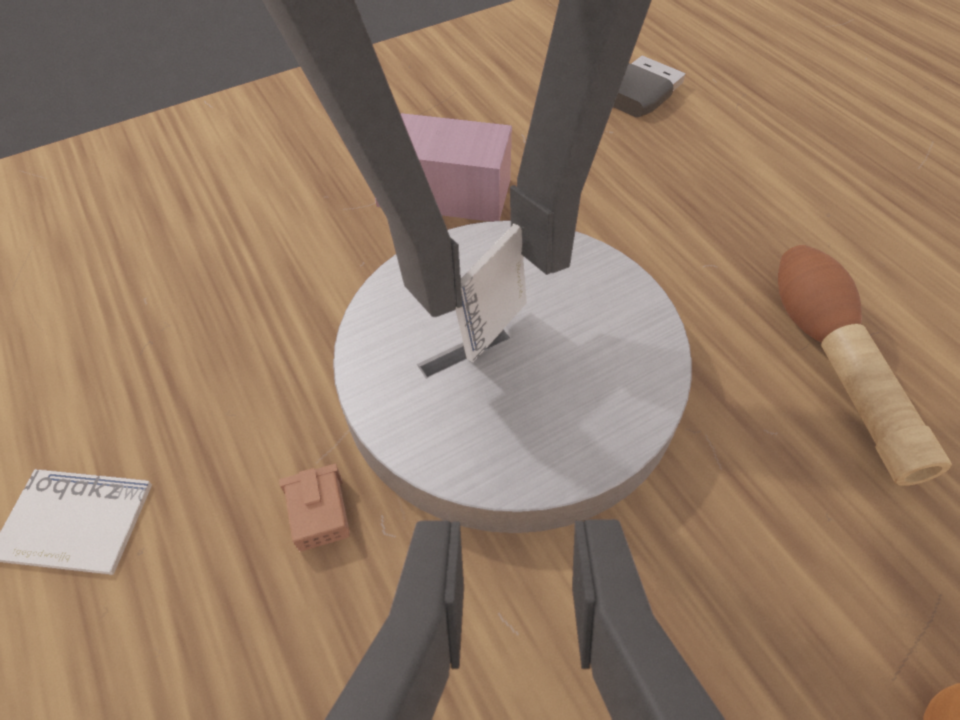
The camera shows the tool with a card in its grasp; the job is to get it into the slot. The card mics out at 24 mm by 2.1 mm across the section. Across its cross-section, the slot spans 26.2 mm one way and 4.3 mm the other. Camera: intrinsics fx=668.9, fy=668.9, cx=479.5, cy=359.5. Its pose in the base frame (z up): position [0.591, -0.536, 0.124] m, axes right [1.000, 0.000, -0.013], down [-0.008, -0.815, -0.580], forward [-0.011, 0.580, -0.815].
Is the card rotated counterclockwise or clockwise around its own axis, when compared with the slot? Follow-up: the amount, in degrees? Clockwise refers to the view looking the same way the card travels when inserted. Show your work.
Across its lower end, its midline runs from (470, 361) to (523, 301)
Matched to the slot, that would run from (460, 351) to (534, 310)
So it's rolled about 20° counterclockwise
Final answer: counterclockwise, 20°

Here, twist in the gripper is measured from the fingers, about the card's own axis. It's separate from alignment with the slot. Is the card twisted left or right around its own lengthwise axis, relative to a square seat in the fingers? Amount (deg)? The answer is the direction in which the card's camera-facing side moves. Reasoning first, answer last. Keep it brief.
Across its lower end, its midline runs from (470, 361) to (523, 301)
Square in the fingers, that would run from (460, 351) to (534, 310)
So it's rolled about 20° right
Final answer: right, 20°

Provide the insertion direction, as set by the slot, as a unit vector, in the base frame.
[0.00, 0.00, -1.00]

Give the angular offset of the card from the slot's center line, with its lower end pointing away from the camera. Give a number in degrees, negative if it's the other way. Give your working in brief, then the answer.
Lower end at (497, 330)
30 mm back along its center line: (487, 262)
If it were straight, that would be at (498, 254)
The difference has a component of 7.6 px closer to the camera
At about 3.03 px/mm, that's 7.6 / 3.03 = 2.5 mm
Its top leans asin(2.5 / 30) = 5° that way, so its lower end points farther from the camera
Final answer: +5

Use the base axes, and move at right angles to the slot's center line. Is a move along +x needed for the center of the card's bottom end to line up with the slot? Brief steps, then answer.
Move right ≈ -8.9 mm, along [1.00, 0.01, 0.00]
Move farther from the camera ≈ -5.2 mm, along [-0.01, 1.00, 0.00]
x: -8.9 × 1.0 + -5.2 × -0.01 = -8.8 mm
Final answer: no

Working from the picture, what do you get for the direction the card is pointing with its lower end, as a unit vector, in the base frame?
[0.09, 0.08, -0.99]

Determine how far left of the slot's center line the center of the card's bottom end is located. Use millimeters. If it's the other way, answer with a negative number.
-8.9

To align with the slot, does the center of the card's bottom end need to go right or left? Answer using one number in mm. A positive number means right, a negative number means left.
-8.9

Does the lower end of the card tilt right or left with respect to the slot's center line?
right

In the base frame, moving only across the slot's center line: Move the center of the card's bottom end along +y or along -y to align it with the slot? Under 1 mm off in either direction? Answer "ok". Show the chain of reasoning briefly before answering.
Move right ≈ -8.9 mm, along [1.00, 0.01, 0.00]
Move farther from the camera ≈ -5.2 mm, along [-0.01, 1.00, 0.00]
y: -8.9 × 0.01 + -5.2 × 1.0 = -5.3 mm
Final answer: -y

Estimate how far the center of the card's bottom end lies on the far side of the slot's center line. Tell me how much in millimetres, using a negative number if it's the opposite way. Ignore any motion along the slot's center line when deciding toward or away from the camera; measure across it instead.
+5.2

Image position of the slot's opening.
(465, 350)

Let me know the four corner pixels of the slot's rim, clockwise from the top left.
(419, 364), (502, 325), (510, 336), (427, 376)

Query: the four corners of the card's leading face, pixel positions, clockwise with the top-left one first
(521, 299), (526, 303), (473, 363), (467, 359)

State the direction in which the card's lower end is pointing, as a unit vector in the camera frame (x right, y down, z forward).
[0.10, 0.51, 0.86]

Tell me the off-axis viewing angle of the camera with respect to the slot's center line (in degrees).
36°

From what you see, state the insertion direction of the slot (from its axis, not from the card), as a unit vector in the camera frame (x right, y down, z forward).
[0.01, 0.58, 0.81]

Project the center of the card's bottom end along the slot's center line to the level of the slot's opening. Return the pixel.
(497, 334)
